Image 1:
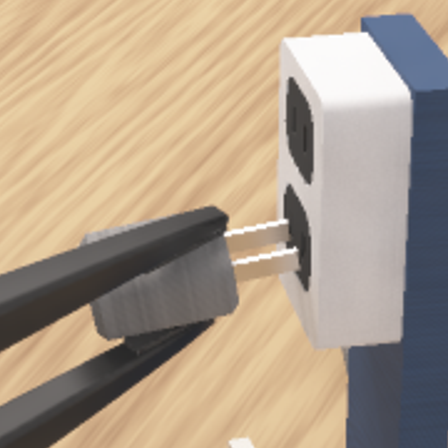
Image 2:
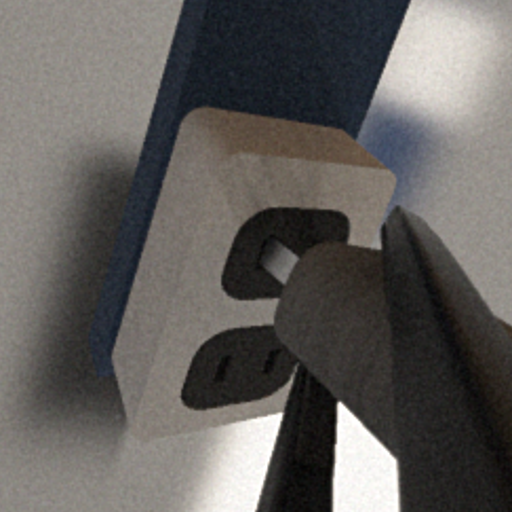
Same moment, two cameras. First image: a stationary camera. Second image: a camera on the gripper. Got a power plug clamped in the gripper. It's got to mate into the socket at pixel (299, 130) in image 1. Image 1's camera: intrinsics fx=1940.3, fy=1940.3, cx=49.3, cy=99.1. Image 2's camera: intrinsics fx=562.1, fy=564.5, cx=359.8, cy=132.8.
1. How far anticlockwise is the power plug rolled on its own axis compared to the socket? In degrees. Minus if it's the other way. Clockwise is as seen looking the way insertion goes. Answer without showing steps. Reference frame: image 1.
-9
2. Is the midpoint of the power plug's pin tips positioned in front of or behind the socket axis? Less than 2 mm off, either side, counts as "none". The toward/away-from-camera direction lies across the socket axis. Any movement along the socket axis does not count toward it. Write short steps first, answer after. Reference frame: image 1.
Image 1: tip at (294, 243), socket at (299, 130)
Image 2: tip at (289, 251), socket at (247, 366)
Let g be the gap along the axis, d the offset away from image 1's camera, and s the offset downward in image 1
s ≈ 29.6 mm
In image 1 it looks 3.9 mm out along the axis: 0.97 g + 0.23 d - 0.01 s = 3.9
In image 2 it looks 18.5 mm across the axis (right is positive): 0.99 d + 0.14 s = 18.5
Solving: g = 0.9 mm, d = 14.5 mm
Final answer: behind
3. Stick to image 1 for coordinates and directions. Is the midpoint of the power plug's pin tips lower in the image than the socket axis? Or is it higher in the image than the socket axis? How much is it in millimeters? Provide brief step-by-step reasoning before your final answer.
Tip at (294, 243), socket at (299, 130)
Gap along the axis ≈ 0.9 mm
Pushed straight in, it lands at (297, 243)
Its miss has a component of 112.4 px toward the bottom of the picture
Scale that way ≈ 3.79 px/mm
Offset = 112.4 / 3.79 = 29.7 mm
Final answer: 29.7 mm lower
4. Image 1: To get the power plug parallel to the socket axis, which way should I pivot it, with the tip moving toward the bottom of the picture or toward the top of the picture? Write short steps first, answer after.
Tip at (294, 243)
30 mm back along its center line: (184, 267)
If it were straight, that would be at (184, 253)
The difference has a component of 14.2 px toward the bottom of the picture
At about 3.76 px/mm, that's 14.2 / 3.76 = 3.8 mm
Its tail end leans asin(3.8 / 30) = 7° that way, so its tip points toward the top of the picture
Final answer: down
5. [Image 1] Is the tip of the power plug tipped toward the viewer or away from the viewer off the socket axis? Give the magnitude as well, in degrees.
8° toward
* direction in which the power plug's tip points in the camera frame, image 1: [0.98, -0.21, -0.03]
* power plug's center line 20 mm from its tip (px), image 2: (343, 294)
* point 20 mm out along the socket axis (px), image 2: (282, 435)
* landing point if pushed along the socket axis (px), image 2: (287, 248)
